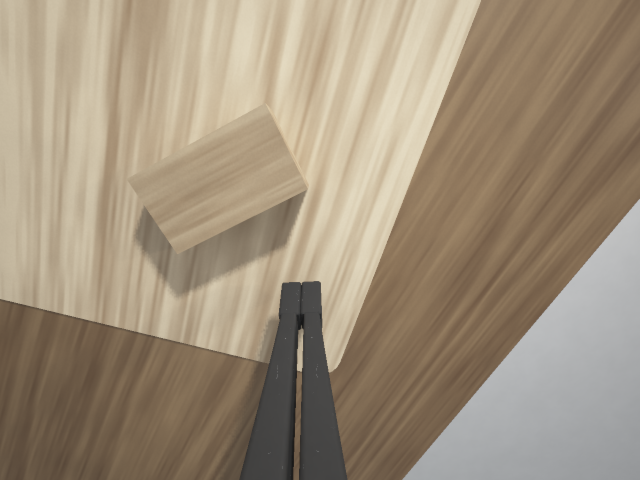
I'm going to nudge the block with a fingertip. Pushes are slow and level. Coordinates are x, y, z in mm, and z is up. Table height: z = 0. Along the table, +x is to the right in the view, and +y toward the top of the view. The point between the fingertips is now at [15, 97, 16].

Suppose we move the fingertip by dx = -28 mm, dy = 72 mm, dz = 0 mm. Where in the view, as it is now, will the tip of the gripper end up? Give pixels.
[233, 139]

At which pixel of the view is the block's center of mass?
[225, 182]

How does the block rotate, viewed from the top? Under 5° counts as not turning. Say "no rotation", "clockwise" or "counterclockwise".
counterclockwise
